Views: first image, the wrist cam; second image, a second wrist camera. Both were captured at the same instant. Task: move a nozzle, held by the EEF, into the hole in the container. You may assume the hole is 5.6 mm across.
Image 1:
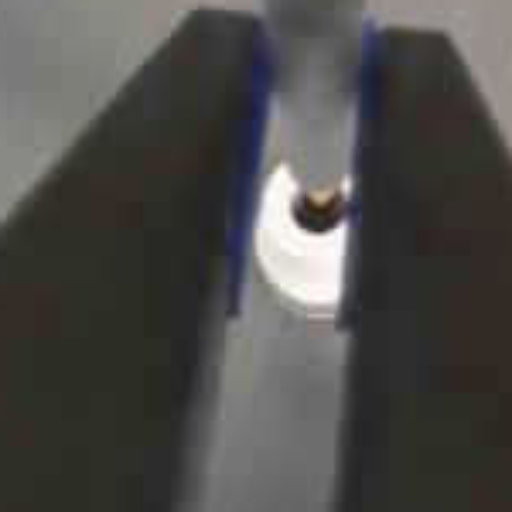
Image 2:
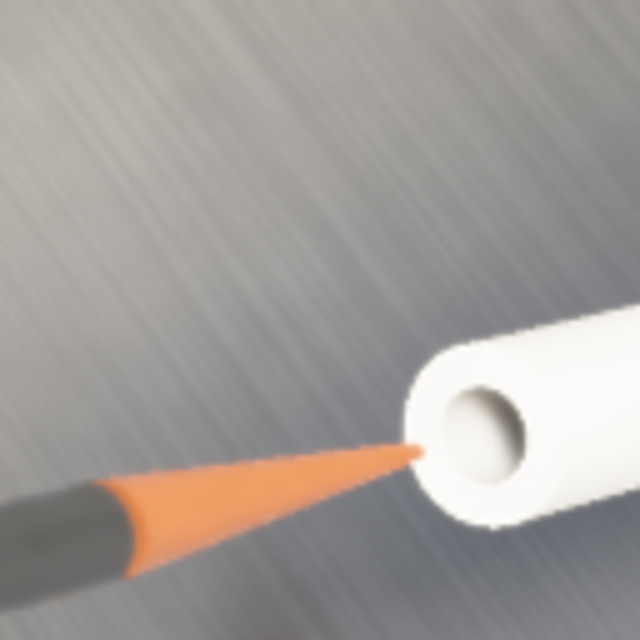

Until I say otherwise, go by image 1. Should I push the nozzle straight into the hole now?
Yes. It's lined up and straight, so guide it straight in.
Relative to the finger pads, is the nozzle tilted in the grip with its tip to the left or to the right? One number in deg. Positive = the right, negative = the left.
0
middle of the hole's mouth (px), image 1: (318,205)
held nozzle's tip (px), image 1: (319,198)
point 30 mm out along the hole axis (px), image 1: (316,162)
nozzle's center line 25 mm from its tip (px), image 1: (318,161)
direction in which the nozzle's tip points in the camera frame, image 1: [0.01, 0.23, 0.97]
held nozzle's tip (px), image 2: (416,451)
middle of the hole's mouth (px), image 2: (483,435)
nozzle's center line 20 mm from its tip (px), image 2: (175,513)
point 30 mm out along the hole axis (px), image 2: (124,528)
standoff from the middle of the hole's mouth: 6 mm
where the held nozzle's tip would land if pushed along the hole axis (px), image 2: (485,433)
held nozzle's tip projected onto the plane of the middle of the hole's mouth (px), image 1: (320,206)
